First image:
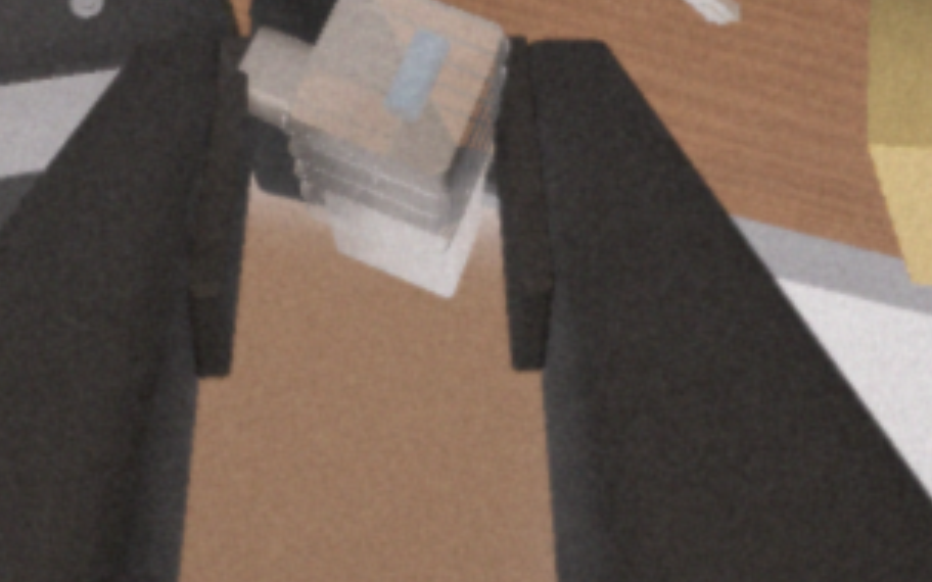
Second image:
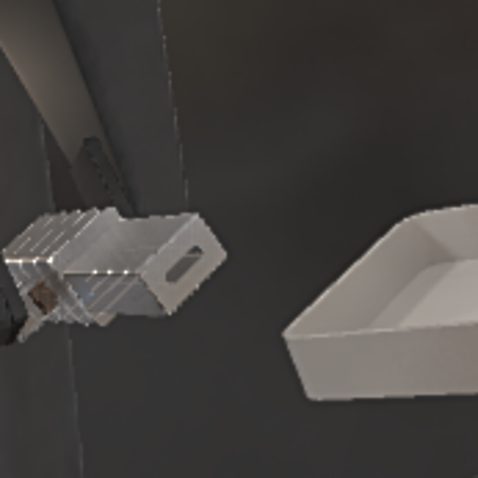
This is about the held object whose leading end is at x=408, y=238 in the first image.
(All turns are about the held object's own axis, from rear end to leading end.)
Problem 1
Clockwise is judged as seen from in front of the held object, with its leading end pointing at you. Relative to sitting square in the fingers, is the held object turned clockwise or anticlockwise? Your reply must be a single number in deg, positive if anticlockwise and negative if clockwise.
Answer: 24

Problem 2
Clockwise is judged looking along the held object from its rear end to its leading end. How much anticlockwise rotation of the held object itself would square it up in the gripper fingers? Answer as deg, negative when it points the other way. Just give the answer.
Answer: 24

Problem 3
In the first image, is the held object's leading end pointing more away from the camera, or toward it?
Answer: Away
